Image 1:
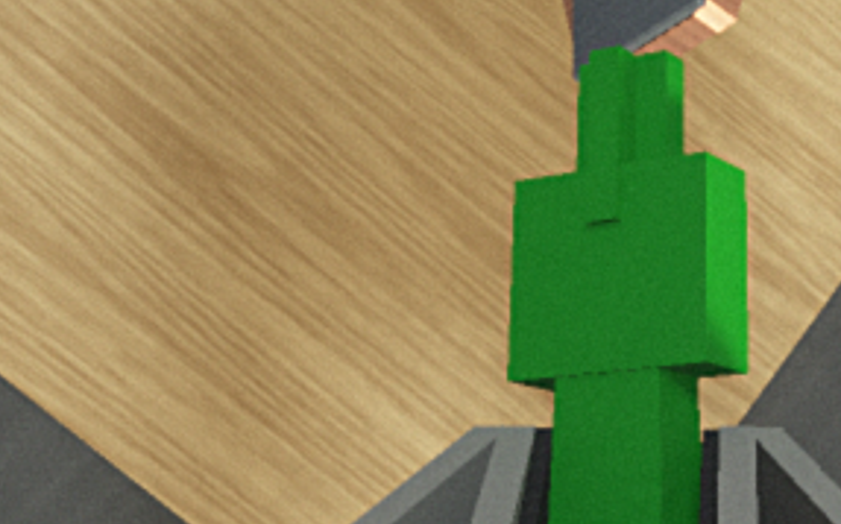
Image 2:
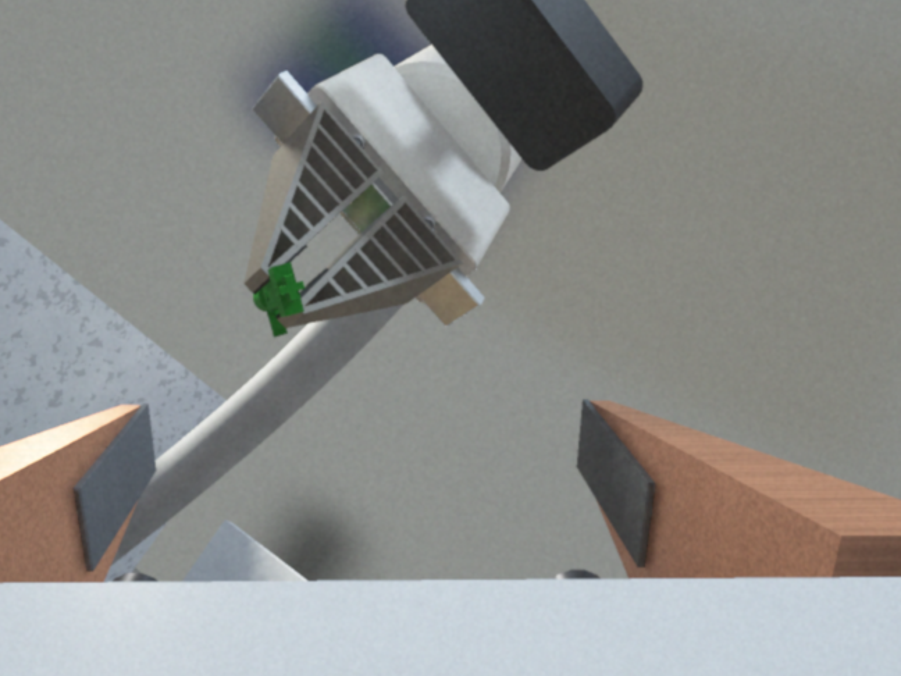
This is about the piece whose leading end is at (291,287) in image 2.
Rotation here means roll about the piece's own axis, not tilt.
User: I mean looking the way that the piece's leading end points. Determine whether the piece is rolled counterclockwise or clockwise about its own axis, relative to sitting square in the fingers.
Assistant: Counterclockwise
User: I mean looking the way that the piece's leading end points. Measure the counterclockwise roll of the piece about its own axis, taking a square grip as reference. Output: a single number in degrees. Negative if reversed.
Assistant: +28
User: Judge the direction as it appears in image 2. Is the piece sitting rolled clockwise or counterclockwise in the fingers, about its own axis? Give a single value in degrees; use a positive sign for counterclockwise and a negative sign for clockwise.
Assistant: -28
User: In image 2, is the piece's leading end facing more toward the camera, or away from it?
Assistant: Toward
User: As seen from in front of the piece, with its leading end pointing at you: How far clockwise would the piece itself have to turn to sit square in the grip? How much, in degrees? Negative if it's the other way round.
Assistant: -28
